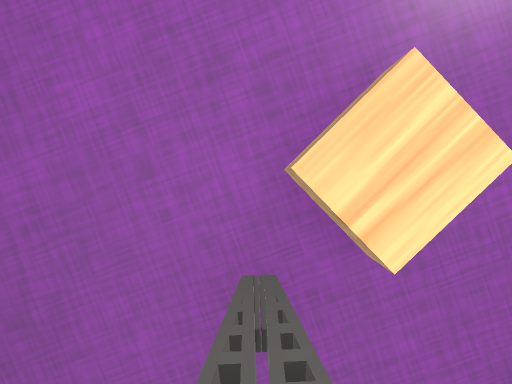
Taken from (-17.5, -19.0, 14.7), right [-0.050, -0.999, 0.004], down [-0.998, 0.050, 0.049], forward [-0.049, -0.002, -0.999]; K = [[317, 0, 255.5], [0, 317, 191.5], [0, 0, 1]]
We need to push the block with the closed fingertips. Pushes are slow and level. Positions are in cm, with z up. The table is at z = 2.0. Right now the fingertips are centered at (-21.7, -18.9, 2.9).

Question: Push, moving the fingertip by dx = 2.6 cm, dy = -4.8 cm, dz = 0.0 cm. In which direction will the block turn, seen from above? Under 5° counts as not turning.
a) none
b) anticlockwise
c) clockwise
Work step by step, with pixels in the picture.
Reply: The push goes from (259, 286) to (383, 210).
In the picture, it goes mostly right.
The center of mass is at (387, 164).
The push's line passes below the center of mass.
Pushing right, below the center of mass, turns it counterclockwise.
Answer: b
